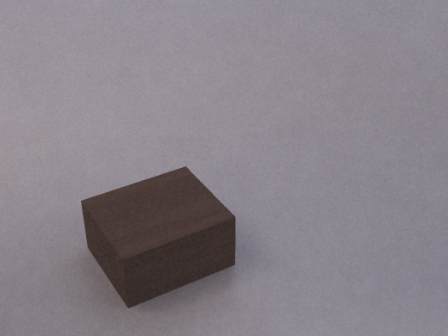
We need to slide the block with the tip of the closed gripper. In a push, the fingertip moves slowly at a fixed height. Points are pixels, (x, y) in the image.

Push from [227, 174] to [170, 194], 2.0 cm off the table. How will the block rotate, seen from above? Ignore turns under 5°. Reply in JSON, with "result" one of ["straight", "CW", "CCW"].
{"result": "CCW"}
